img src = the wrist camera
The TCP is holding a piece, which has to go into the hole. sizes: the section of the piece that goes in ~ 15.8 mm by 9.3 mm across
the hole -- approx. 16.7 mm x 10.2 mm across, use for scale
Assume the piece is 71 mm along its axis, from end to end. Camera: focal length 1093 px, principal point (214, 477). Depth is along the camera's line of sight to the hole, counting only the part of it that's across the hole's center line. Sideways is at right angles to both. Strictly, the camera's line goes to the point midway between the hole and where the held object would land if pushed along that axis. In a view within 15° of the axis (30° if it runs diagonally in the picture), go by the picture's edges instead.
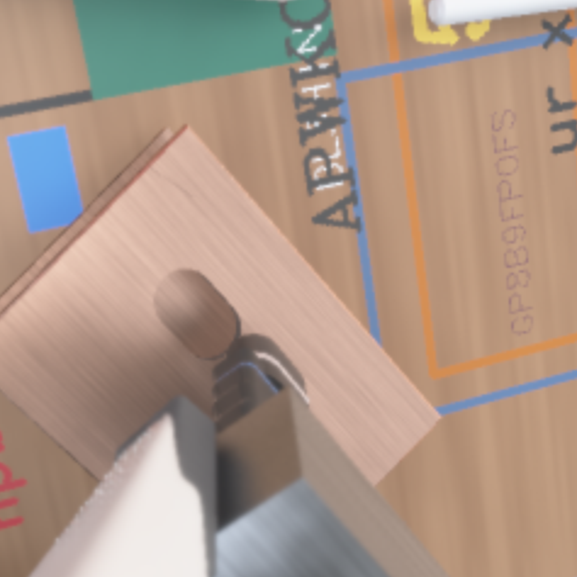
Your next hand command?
Tilt the piece's back end 21° toward the top of the picture and 8° to the far side, pivoting on its tip. Roll it 3° counterclockwise, as seen from its back end. Move the piece 4 mm toward the top of the picture and 14 mm to the near side. Then guide it straight in.
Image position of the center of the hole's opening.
(198, 315)
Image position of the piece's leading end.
(265, 372)
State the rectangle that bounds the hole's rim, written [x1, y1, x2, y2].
[153, 268, 241, 360]
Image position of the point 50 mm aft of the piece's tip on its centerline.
(283, 543)
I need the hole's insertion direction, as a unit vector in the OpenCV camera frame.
[-0.28, -0.26, 0.92]
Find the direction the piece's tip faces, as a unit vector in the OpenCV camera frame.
[-0.01, -0.51, 0.86]
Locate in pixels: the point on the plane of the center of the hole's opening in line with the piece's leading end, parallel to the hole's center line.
(259, 369)
